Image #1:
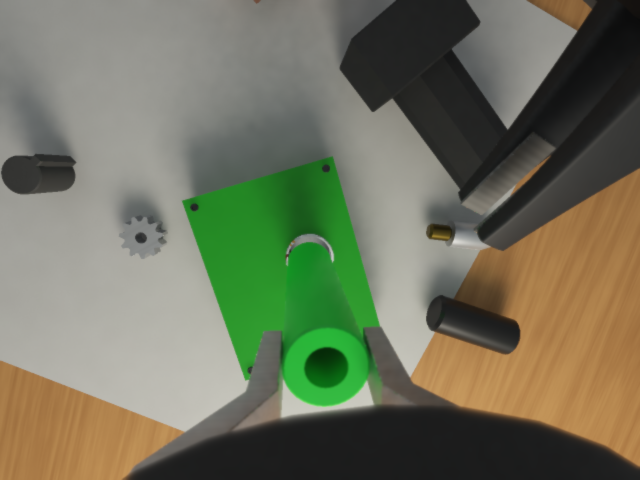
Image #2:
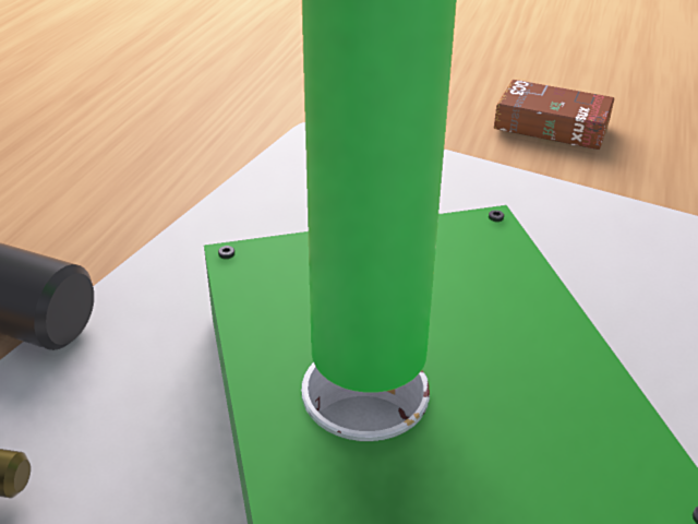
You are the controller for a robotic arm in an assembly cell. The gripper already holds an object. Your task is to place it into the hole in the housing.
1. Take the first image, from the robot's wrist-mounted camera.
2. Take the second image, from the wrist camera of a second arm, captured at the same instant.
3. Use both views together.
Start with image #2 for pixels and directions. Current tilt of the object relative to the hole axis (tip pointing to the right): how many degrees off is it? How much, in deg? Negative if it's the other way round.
0

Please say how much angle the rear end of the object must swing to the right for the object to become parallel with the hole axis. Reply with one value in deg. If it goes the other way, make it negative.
0

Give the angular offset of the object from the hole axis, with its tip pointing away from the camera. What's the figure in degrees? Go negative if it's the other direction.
-1

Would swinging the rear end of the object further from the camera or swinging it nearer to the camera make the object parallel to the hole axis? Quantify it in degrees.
Nearer, 1°

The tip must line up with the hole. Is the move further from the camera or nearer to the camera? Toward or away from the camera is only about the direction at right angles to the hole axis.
Nearer
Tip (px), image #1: [309, 263]
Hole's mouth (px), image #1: [309, 257]
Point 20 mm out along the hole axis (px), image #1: [311, 266]
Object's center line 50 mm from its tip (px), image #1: [314, 292]
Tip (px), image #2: [369, 350]
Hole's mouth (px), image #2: [365, 386]
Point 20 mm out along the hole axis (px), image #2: [368, 315]
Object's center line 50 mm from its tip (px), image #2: [375, 134]
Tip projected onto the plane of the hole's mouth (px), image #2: [367, 383]
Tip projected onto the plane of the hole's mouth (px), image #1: [308, 259]

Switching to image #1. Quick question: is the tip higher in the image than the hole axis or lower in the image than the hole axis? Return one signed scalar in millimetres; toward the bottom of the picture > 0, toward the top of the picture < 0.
1.1

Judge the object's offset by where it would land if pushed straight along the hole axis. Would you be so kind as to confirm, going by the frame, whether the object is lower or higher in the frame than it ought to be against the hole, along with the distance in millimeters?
Lower, 1.1 mm
